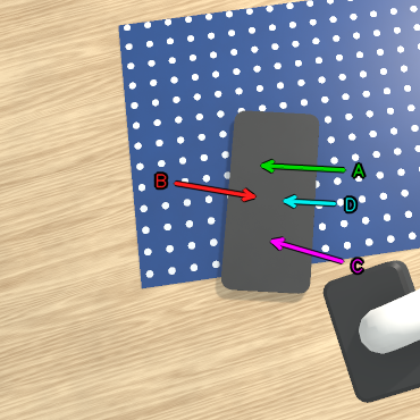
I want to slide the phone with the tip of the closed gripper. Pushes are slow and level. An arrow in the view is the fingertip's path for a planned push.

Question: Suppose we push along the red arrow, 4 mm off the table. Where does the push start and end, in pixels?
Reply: From [175, 183] to [253, 196]

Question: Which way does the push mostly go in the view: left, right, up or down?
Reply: right

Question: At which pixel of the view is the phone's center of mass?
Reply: [271, 200]

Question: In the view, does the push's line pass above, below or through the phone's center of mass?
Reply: Through it

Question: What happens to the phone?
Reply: It slides along with almost no turn.
